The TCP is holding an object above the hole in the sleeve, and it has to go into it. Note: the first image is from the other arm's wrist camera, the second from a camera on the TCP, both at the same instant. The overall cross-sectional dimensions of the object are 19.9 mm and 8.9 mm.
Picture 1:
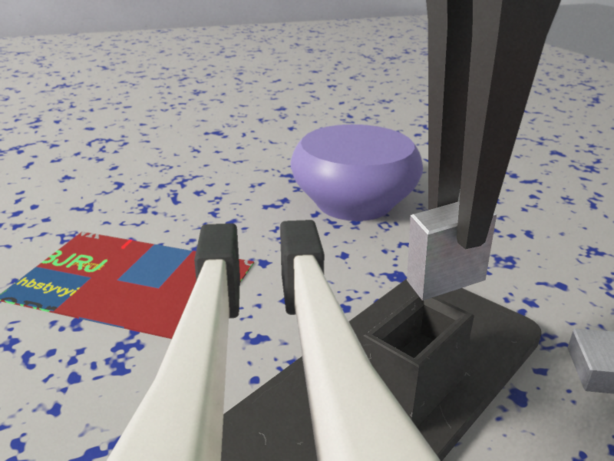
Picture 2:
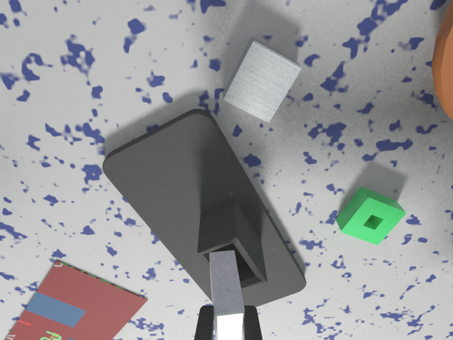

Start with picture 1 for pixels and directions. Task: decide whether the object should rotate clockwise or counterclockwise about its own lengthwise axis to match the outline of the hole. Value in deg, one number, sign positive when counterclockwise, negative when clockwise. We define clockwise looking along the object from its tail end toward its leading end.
28
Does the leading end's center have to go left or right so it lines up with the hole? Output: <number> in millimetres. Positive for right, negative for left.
-5
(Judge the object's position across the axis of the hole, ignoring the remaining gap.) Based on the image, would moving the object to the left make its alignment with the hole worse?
No
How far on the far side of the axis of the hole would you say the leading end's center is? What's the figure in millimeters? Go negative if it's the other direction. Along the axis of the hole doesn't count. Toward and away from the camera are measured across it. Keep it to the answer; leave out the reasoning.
10
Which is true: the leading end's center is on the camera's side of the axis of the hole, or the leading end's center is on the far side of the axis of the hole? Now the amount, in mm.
10 mm to the far side
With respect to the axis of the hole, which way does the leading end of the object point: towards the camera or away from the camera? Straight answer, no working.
away
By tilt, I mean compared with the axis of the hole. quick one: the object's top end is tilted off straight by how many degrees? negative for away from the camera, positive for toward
+8°
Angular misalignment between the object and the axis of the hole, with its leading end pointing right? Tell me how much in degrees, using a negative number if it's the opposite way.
2
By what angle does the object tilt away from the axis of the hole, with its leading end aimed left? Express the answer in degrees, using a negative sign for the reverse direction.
-2
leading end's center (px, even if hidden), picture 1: (445, 281)
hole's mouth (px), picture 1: (420, 324)
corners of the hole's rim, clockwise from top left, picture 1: (382, 334), (425, 299), (456, 314), (414, 352)
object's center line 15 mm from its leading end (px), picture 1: (450, 240)
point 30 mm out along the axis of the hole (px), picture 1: (433, 230)
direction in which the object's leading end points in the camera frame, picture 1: [0.07, 0.79, 0.61]
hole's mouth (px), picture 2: (233, 267)
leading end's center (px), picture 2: (221, 267)
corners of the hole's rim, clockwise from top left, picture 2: (209, 255), (233, 246), (256, 279), (234, 287)
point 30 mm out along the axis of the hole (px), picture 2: (236, 336)
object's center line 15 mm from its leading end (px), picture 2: (226, 304)
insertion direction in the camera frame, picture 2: [-0.02, -0.51, 0.86]
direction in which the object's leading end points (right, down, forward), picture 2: [-0.12, -0.60, 0.79]
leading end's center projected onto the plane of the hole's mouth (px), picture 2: (221, 250)
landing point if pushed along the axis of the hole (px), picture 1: (441, 307)
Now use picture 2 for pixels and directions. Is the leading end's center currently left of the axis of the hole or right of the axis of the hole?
left
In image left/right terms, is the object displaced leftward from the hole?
Yes
